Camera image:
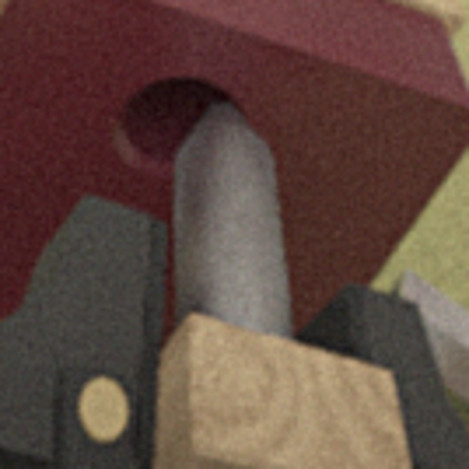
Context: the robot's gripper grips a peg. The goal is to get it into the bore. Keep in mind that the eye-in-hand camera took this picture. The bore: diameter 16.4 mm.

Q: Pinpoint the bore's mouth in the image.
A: (179, 128)
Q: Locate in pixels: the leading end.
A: (220, 115)
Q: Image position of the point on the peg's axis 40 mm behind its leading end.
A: (241, 446)
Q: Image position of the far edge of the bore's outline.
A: (182, 171)
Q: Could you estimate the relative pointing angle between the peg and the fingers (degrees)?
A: 6°
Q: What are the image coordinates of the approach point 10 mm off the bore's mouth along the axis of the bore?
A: (181, 191)
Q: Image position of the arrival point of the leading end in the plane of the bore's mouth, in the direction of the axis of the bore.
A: (220, 115)
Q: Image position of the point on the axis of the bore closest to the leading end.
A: (179, 129)
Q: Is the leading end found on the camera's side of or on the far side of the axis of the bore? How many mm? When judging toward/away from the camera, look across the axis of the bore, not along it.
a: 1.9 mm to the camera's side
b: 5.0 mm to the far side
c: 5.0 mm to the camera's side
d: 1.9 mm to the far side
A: a
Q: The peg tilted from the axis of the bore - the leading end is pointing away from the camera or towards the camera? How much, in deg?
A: towards, 1°
